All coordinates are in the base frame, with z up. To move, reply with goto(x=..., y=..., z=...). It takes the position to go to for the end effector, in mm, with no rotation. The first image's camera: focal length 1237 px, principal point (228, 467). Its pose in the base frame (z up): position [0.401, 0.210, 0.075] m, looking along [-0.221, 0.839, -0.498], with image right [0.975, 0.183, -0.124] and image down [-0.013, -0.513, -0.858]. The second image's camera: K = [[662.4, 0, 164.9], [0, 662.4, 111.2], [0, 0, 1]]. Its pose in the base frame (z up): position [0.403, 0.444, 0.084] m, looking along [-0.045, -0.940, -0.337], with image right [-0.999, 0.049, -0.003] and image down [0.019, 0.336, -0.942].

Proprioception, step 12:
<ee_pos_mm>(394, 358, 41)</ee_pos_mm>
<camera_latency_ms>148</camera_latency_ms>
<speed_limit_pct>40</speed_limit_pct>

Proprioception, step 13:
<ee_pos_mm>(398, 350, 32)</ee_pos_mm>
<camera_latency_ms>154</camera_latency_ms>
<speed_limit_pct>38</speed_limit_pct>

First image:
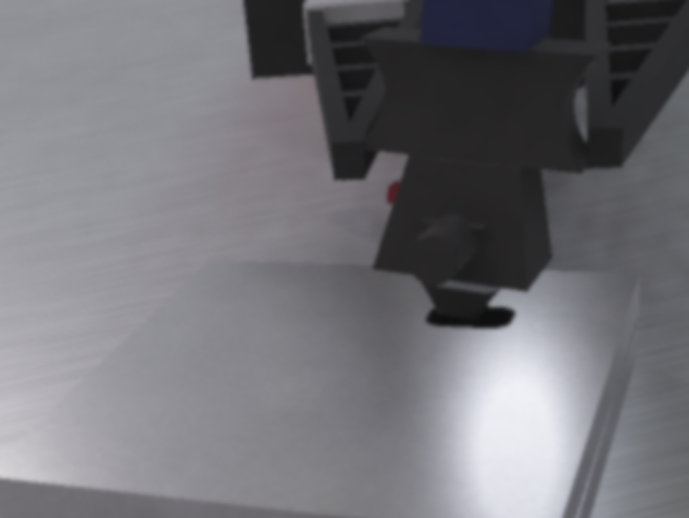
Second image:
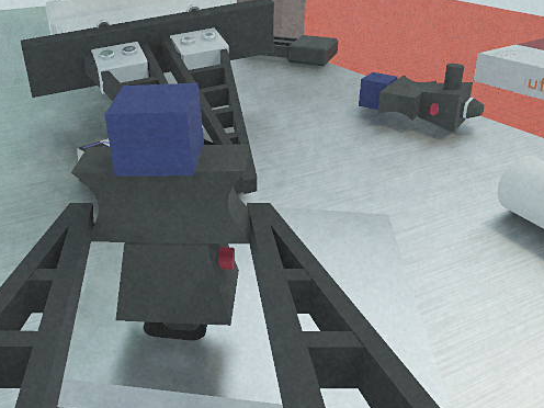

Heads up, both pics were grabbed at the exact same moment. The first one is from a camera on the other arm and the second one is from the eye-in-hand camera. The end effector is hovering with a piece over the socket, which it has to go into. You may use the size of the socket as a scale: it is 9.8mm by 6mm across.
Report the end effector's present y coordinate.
350 mm
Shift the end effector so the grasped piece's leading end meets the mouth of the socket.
goto(x=399, y=350, z=32)
